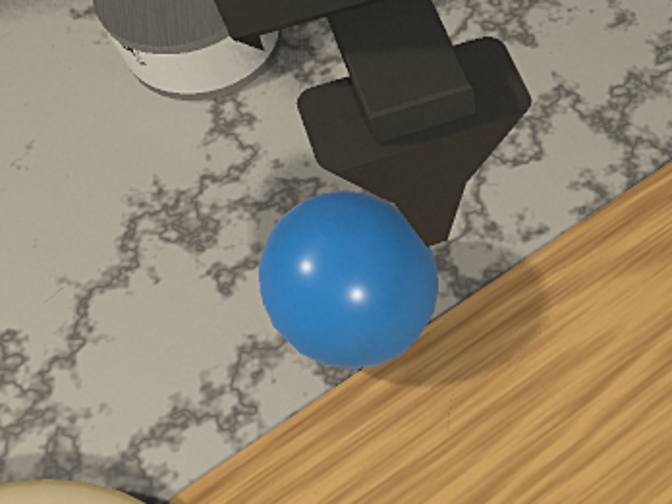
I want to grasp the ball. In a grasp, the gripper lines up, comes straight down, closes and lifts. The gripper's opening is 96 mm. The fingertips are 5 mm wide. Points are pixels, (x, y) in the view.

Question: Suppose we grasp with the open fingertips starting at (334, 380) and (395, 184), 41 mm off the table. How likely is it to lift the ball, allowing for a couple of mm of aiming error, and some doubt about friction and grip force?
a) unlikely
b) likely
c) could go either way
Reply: b
